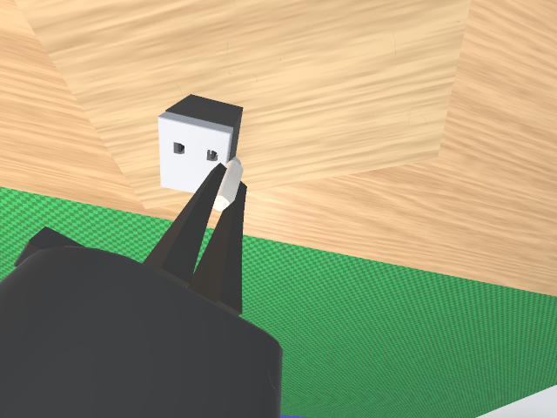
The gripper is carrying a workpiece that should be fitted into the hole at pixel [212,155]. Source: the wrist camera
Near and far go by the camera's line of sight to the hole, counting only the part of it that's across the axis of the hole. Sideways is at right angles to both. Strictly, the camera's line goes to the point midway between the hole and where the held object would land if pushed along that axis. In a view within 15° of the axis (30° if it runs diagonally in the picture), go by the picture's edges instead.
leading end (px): (235, 162)
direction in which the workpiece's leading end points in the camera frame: [0.03, -0.59, 0.80]
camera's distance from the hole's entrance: 19.2 cm
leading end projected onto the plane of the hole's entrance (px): (236, 160)
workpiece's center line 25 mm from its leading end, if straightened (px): (230, 178)
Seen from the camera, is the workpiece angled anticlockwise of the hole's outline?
No
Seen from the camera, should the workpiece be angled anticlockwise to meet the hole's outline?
Yes
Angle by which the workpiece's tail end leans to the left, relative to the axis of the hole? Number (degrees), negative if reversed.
+1
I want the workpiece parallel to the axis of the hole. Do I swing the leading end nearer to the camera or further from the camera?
further
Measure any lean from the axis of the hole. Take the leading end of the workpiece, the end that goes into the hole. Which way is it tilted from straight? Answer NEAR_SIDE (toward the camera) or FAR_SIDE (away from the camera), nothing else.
NEAR_SIDE
